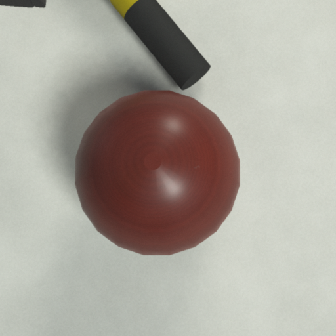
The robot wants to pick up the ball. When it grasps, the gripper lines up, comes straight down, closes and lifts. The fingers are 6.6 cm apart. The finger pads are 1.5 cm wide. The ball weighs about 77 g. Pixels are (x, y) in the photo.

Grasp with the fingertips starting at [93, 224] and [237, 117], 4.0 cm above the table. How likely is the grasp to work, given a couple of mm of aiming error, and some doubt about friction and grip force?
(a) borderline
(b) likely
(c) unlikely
a
